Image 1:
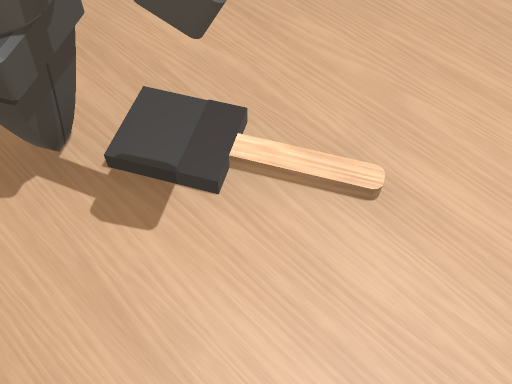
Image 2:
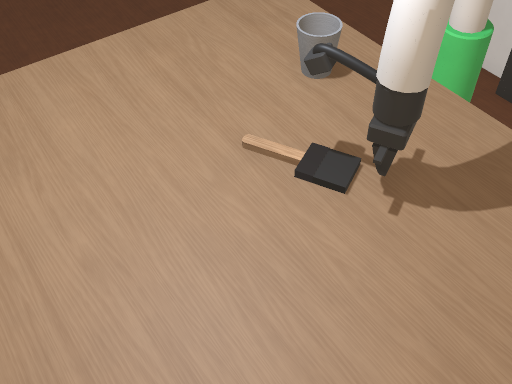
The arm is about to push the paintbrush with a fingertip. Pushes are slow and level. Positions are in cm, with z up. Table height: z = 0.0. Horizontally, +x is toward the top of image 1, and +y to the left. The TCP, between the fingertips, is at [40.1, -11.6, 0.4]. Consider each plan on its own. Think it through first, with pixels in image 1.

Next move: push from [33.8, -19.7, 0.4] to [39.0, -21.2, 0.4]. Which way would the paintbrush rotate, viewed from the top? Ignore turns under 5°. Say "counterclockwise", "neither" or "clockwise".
Center of mass: [220, 146]
Path: [183, 232] to [214, 158]
Looking along the push, its line passes 0.1 cm left of the center of mass.
That leaves almost no lever to turn it.
Answer: neither

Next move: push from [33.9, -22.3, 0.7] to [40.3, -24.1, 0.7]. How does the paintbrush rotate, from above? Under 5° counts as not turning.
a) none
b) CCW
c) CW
Center of mass: [220, 146]
Path: [230, 229] to [262, 140]
Looking along the push, its line passes 2.4 cm right of the center of mass.
Pushing on the right turns it counterclockwise.
Answer: b

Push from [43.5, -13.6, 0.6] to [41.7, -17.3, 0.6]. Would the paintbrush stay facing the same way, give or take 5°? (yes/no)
Center of mass: [220, 146]
Path: [101, 101] to [154, 122]
Looking along the push, its line passes 0.2 cm right of the center of mass.
That leaves almost no lever to turn it.
Answer: yes

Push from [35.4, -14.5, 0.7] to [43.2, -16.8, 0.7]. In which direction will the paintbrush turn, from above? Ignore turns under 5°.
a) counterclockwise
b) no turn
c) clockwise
Center of mass: [220, 146]
Path: [93, 205] to [149, 104]
Looking along the push, its line passes 5.5 cm left of the center of mass.
Pushing on the left turns it clockwise.
Answer: c

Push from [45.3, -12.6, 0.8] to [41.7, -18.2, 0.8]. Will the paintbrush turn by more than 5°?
Center of mass: [220, 146]
Path: [89, 79] to [169, 120]
Looking along the push, its line passes 0.1 cm right of the center of mass.
That leaves almost no lever to turn it.
Answer: No

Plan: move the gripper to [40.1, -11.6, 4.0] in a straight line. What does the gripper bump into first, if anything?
Path of the gripper's tip: [60, 143] to [41, 102]
Height above the table: 0.4 cm to 4.0 cm
Nothing is in the way.
Answer: Nothing
